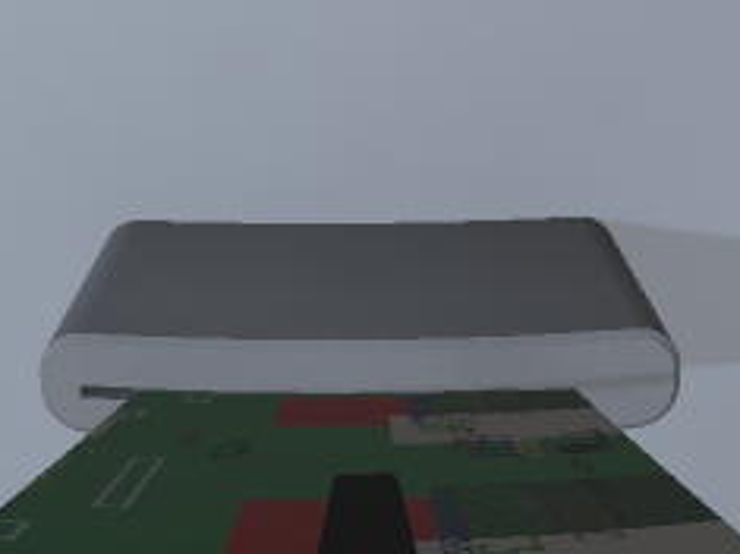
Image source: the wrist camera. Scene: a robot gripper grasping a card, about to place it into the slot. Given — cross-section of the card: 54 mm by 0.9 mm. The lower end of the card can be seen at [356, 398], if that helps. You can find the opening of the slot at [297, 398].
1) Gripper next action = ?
Tilt the card's tail end 17 degrees further from the camera, pivoting on its tip. Move the card 7 mm to the left and 2 mm further from the camera. Then push it straight in.
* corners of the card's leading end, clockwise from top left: [149, 391], [562, 388], [563, 395], [149, 398]
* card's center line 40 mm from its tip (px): [354, 458]
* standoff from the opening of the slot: 2 mm
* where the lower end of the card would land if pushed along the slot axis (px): [356, 390]
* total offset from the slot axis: 7 mm
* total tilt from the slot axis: 17 degrees
